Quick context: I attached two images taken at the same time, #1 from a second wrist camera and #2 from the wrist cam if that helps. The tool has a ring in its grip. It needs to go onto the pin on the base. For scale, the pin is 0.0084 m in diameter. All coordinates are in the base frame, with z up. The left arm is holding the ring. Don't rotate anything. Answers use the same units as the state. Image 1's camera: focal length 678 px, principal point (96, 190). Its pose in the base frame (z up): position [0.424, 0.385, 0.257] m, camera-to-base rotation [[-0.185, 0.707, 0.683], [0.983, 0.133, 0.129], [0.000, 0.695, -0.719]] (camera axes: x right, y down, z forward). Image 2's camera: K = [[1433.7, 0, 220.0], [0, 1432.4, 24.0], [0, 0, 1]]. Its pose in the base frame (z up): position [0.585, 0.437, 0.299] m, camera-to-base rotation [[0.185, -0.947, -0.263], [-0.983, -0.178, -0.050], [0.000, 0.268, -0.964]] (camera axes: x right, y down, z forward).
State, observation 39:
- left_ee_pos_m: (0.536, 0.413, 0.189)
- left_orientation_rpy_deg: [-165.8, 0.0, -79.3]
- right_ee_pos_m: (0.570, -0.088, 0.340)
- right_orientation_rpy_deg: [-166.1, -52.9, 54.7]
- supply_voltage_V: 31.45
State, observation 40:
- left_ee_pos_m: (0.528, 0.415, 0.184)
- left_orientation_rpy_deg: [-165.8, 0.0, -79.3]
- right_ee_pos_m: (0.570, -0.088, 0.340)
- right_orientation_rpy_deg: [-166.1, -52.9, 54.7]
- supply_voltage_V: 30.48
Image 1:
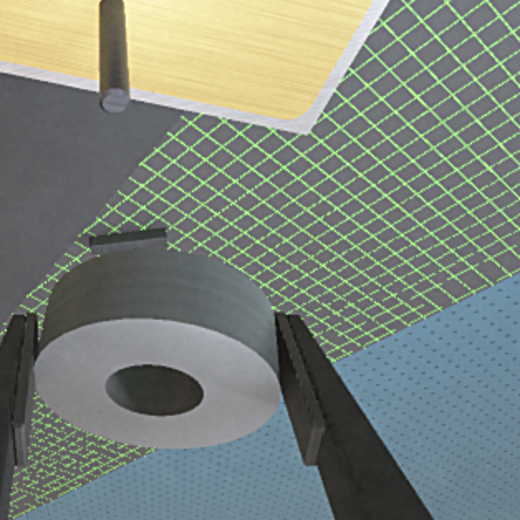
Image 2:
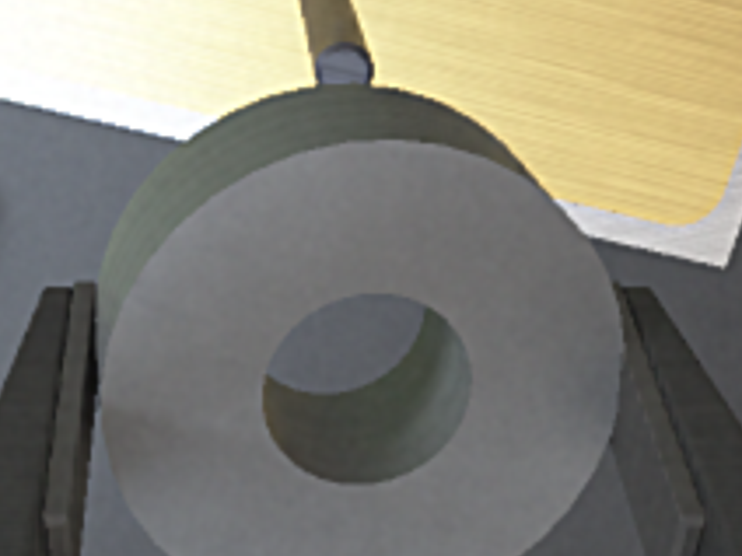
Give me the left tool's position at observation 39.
(0.536, 0.413, 0.189)

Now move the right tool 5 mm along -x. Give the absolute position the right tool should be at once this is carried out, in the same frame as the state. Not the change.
(0.565, -0.088, 0.340)

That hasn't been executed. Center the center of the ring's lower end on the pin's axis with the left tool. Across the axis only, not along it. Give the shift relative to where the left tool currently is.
(0.002, -0.007, 0.000)

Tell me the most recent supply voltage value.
30.48 V
